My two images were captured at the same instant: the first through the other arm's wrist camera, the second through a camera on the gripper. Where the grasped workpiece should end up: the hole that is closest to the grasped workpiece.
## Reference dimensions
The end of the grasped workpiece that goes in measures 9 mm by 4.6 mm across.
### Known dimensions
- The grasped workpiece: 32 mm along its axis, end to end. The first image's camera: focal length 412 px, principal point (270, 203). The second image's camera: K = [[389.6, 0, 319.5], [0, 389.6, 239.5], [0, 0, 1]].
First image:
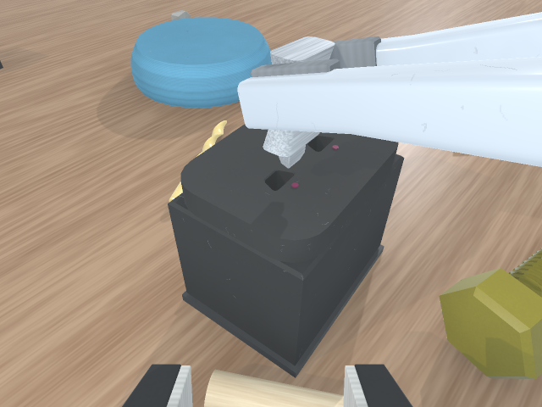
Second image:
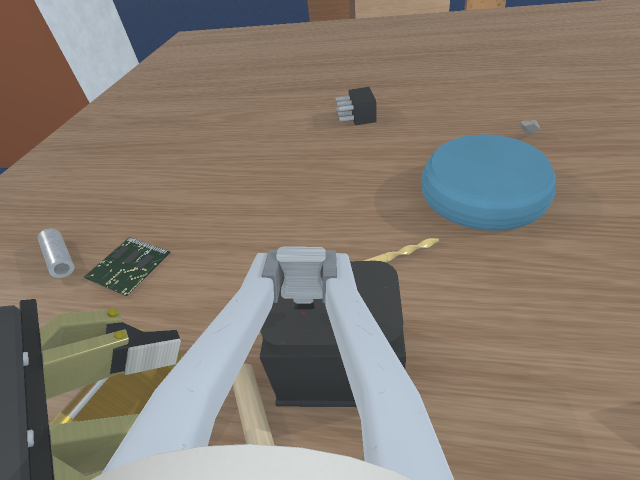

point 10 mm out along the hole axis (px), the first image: (278, 150)
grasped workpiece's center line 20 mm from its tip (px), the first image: (298, 94)
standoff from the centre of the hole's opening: 6.9 mm
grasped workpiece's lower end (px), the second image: (303, 300)
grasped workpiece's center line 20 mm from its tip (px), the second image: (302, 272)

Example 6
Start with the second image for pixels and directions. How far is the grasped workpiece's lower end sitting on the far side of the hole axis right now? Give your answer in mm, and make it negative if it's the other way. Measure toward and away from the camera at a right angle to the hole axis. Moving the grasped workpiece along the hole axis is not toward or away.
-3.3
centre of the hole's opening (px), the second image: (304, 304)
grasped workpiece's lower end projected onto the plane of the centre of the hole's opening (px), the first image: (288, 180)
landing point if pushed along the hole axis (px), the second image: (305, 309)

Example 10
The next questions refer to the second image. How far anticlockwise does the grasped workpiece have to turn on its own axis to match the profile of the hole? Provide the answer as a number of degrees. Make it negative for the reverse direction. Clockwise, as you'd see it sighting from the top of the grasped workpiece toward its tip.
-2.4

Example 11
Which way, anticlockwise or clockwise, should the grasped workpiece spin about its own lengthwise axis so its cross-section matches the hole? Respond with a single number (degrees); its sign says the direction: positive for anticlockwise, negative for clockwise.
-2.4

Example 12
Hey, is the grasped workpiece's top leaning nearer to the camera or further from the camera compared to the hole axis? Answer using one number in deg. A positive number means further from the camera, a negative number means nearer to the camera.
-2.2

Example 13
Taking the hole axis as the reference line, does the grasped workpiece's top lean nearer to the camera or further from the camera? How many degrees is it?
2.2° nearer
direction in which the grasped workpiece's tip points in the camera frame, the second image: [0.00, 0.71, 0.71]
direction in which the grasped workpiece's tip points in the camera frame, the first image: [-0.08, 0.79, 0.61]
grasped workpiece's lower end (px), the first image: (289, 161)
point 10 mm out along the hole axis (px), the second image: (301, 291)
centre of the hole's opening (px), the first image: (278, 178)
